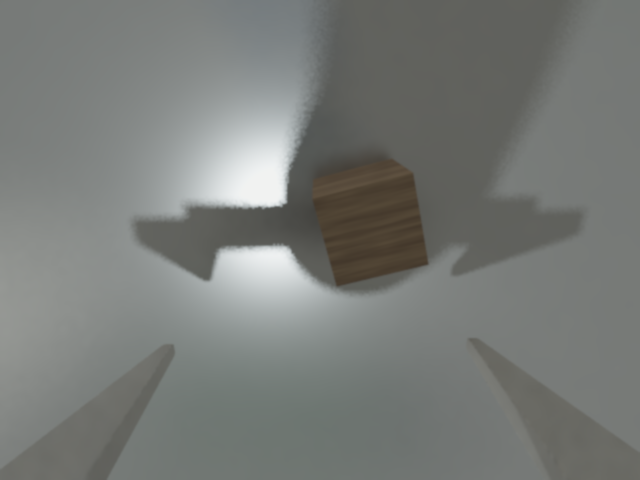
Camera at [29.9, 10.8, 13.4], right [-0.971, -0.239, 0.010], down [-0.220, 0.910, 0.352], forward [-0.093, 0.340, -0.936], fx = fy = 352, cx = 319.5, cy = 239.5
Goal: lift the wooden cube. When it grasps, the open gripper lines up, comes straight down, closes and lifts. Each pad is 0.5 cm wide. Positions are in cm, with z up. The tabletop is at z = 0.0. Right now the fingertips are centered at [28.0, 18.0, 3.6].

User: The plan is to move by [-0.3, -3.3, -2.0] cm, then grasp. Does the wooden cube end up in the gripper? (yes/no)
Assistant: yes

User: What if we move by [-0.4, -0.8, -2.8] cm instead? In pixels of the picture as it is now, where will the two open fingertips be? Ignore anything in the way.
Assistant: [212, 289] and [455, 285]
